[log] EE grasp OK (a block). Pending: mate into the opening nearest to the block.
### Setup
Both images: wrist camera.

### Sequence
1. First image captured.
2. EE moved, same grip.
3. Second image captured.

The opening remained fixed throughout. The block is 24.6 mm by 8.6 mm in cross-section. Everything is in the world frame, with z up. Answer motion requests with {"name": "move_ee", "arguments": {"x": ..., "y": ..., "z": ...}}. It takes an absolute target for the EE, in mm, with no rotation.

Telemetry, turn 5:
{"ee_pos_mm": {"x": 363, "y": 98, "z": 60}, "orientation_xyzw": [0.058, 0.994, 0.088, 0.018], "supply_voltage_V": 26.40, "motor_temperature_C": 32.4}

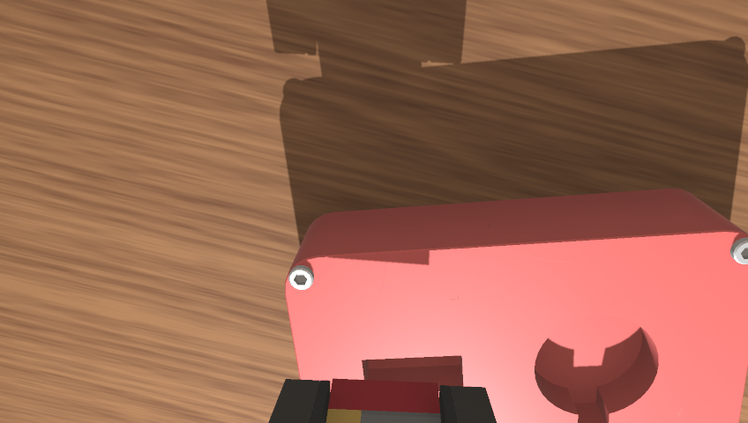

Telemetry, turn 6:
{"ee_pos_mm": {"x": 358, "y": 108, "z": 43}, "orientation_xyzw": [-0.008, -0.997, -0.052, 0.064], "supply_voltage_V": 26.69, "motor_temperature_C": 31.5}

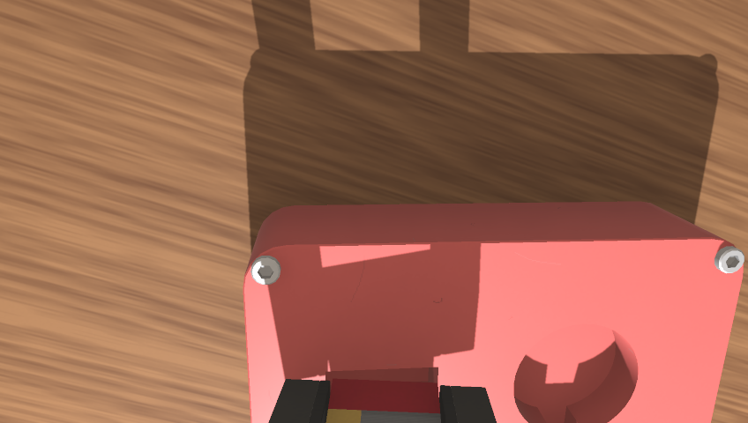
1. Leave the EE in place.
{"name": "move_ee", "arguments": {"x": 358, "y": 108, "z": 43}}
